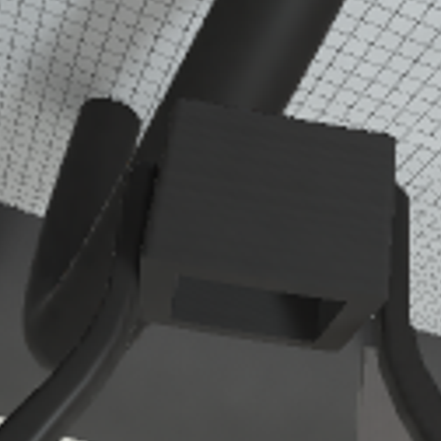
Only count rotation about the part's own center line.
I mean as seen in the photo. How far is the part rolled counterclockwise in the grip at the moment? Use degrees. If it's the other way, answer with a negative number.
-6
